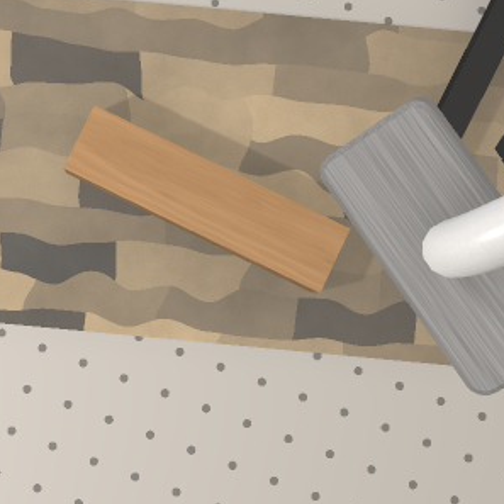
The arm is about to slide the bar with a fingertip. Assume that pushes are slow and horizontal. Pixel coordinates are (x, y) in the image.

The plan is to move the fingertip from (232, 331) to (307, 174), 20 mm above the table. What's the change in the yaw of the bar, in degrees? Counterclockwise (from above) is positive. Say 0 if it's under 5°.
40
